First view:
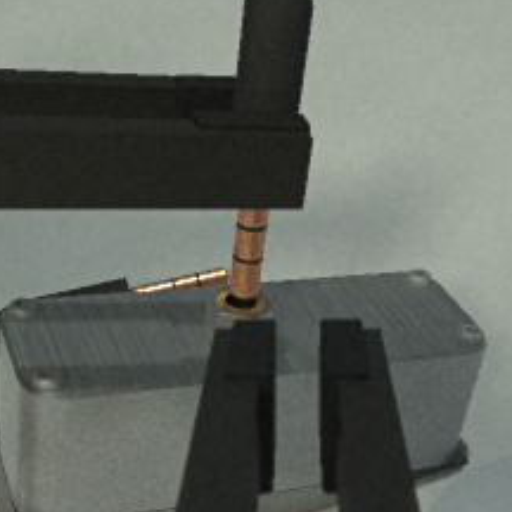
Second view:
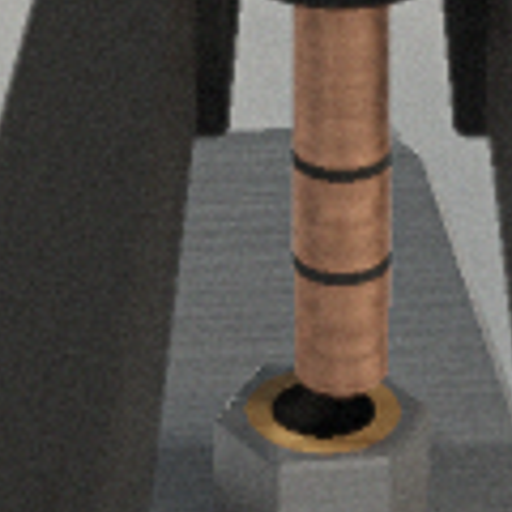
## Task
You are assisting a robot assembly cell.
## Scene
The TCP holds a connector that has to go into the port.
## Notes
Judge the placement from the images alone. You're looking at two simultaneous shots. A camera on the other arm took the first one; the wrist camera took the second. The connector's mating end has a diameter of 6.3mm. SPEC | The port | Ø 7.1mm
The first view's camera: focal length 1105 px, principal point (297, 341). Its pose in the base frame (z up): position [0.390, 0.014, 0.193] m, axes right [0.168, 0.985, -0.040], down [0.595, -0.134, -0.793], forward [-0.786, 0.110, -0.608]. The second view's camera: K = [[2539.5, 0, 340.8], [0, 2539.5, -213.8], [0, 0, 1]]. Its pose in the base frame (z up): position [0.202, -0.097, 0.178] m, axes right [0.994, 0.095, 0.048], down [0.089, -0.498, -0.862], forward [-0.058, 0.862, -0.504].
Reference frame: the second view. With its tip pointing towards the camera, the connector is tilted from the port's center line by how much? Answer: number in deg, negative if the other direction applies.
-1

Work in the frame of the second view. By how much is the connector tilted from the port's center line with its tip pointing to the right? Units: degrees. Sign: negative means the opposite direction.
+1

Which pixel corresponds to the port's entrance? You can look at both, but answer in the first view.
(241, 300)

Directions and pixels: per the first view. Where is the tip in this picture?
(243, 294)

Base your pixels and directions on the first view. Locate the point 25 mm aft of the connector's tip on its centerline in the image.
(256, 187)

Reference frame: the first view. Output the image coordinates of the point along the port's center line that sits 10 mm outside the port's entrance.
(247, 260)

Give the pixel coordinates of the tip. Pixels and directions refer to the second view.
(341, 380)

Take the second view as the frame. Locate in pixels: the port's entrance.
(323, 409)

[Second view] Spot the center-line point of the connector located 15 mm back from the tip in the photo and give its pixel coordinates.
(341, 180)

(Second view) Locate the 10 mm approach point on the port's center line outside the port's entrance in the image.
(326, 277)

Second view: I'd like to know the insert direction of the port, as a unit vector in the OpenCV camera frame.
[-0.02, 0.95, 0.32]

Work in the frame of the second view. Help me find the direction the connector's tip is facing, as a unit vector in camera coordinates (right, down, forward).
[0.00, 0.94, 0.33]

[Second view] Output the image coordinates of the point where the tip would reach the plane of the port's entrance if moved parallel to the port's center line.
(340, 410)

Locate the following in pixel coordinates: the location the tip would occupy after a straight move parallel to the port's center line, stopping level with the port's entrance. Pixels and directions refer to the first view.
(242, 303)
